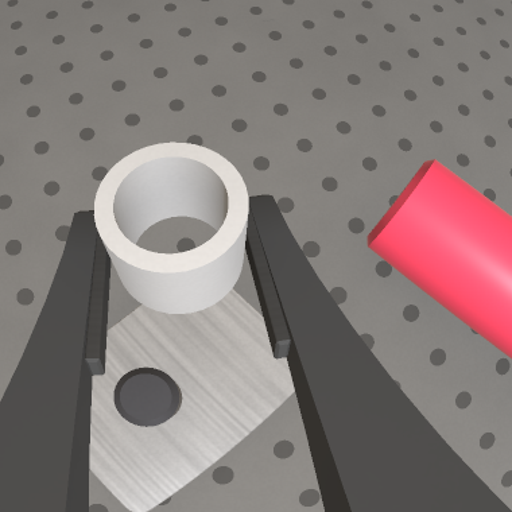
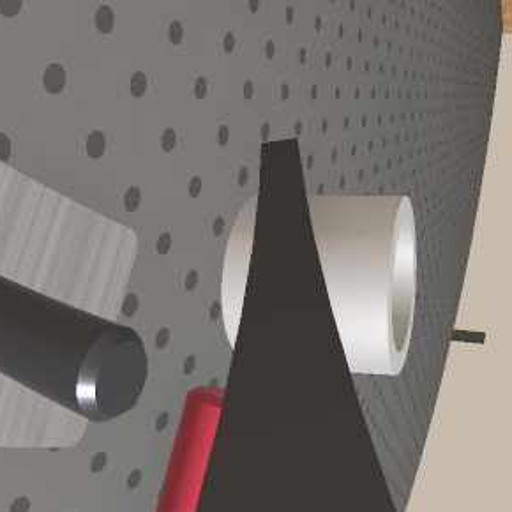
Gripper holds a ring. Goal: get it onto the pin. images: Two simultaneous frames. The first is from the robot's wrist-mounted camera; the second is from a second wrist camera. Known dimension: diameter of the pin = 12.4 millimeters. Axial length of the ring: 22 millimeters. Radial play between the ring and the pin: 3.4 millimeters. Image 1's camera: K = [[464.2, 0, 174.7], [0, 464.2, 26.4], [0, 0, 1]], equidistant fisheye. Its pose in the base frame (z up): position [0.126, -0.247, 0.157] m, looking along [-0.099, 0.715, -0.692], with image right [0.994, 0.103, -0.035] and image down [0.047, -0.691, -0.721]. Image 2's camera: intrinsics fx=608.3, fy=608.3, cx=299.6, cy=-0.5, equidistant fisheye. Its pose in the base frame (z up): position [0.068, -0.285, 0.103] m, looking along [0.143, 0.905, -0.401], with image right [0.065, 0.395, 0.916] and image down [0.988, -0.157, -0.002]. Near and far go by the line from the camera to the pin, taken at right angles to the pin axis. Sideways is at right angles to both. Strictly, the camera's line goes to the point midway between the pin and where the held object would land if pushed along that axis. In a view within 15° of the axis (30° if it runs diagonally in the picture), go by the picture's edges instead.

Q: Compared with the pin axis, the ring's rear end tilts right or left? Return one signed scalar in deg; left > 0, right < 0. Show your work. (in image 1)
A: Leading end at (179, 256)
20 mm back along its center line: (171, 208)
If it were straight, that would be at (176, 219)
The difference has a component of 5.0 px left
At about 5.99 px/mm, that's 5.0 / 5.99 = 0.8 mm
Its rear end leans asin(0.8 / 20) = 2° that way, so its leading end points right
=> 2
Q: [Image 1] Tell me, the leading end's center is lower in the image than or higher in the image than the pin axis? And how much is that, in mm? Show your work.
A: Leading end at (179, 256), pin at (145, 396)
Gap along the axis ≈ 1.7 mm
Pushed straight on, it lands at (179, 258)
Its miss has a component of 139.7 px up in the image
Scale that way ≈ 4.76 px/mm
Offset = 139.7 / 4.76 = 29.3 mm
=> higher, 29.3 mm
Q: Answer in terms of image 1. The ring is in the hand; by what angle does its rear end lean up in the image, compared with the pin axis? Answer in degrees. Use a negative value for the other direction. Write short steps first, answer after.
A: Leading end at (179, 256)
20 mm back along its center line: (171, 208)
If it were straight, that would be at (176, 219)
The difference has a component of 12.3 px up in the image
At about 5.36 px/mm, that's 12.3 / 5.36 = 2.3 mm
Its rear end leans asin(2.3 / 20) = 7° that way, so its leading end points down in the image
=> 7
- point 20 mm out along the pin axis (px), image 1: (133, 395)
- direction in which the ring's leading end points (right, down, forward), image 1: [0.08, 0.79, 0.60]
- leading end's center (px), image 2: (257, 276)
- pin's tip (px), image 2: (122, 379)
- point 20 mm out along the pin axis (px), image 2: (283, 433)
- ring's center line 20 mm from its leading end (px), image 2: (390, 285)
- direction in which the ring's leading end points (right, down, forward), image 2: [-0.95, 0.07, 0.31]
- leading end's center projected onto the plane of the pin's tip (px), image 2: (247, 274)
